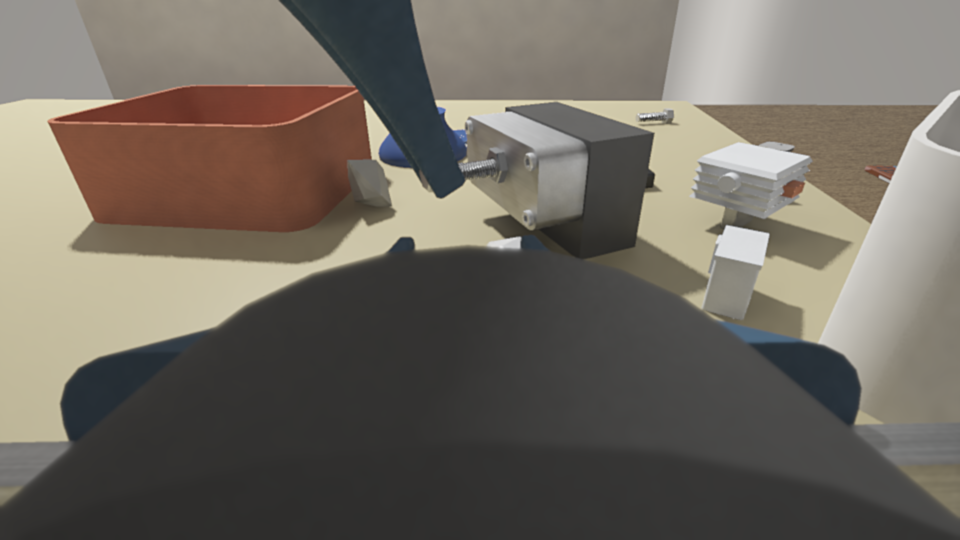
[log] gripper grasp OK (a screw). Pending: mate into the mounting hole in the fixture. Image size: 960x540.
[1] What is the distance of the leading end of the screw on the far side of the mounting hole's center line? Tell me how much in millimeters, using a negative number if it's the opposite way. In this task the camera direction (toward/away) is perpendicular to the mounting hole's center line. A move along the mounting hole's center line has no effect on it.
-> -2
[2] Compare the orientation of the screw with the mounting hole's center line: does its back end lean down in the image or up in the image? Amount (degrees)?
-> Up, 2 deg
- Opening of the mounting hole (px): (492, 166)
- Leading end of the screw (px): (493, 168)
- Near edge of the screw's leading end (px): (497, 167)
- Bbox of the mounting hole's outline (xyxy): [489, 156, 496, 175]
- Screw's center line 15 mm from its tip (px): (463, 171)
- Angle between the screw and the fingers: 64 deg
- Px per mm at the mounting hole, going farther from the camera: 0.9
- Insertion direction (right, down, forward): [0.92, -0.21, 0.34]
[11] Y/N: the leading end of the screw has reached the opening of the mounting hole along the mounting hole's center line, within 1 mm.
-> Yes
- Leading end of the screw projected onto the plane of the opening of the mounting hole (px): (494, 167)
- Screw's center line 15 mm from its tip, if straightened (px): (463, 172)
